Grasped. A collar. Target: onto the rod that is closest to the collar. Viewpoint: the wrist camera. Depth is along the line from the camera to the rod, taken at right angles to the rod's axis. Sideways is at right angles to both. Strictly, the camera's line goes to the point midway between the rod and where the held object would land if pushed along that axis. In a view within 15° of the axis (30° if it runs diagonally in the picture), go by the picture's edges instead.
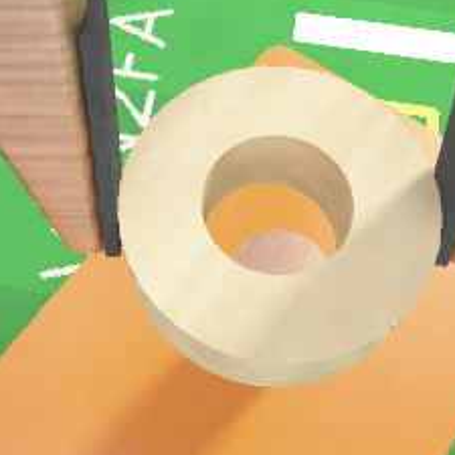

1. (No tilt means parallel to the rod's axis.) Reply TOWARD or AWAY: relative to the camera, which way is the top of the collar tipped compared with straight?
TOWARD
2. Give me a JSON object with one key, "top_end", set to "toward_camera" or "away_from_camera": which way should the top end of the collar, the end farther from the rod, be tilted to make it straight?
{"top_end": "away_from_camera"}
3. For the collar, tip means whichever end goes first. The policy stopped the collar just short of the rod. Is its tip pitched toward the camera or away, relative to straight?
Its tip is pitched away from the camera.
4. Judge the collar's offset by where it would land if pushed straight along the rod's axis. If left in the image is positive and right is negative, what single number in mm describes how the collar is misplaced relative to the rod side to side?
+3.0 mm
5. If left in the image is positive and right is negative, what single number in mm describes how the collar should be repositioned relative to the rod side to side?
-3.0 mm
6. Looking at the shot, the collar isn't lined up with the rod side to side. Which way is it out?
Left
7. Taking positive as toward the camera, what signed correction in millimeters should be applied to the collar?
-9.0 mm
